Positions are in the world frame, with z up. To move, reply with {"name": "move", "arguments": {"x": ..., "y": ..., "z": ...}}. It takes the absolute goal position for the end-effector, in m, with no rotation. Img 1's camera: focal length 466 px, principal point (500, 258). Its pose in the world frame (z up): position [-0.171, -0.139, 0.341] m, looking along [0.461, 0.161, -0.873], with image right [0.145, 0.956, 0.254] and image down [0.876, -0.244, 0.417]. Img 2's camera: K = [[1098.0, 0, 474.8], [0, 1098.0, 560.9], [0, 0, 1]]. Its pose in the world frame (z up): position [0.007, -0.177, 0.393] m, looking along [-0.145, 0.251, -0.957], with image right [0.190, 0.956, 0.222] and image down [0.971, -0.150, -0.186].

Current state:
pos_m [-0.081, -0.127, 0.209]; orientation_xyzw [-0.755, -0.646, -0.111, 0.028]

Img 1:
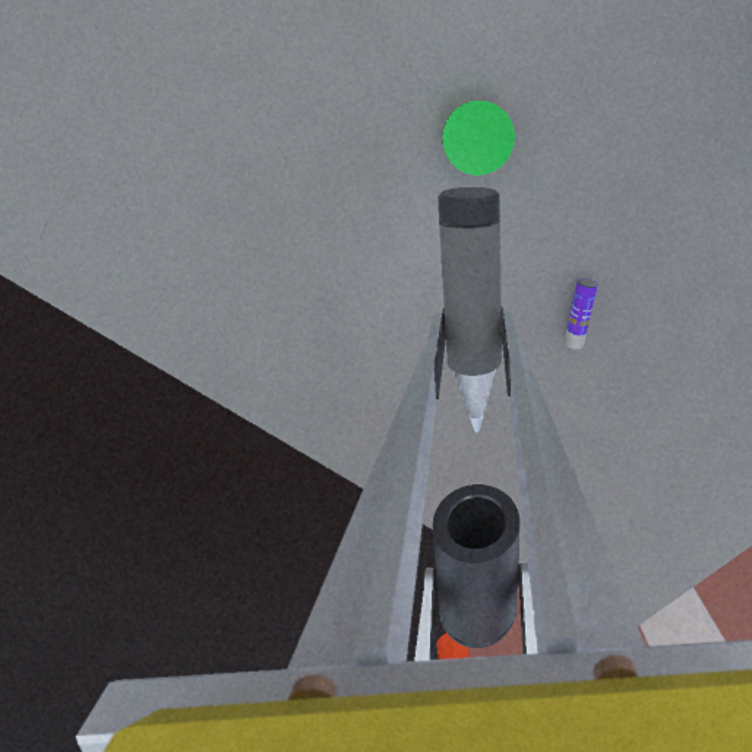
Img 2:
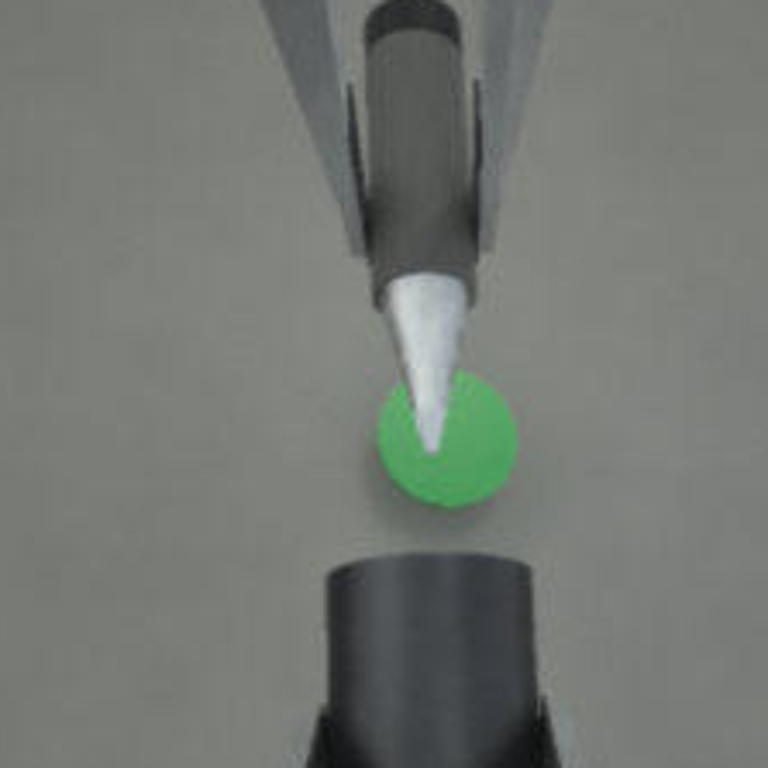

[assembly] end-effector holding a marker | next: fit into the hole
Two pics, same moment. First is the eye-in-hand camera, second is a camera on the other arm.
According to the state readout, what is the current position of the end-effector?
[-0.081, -0.127, 0.209]

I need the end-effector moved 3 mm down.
{"name": "move", "arguments": {"x": -0.081, "y": -0.127, "z": 0.206}}
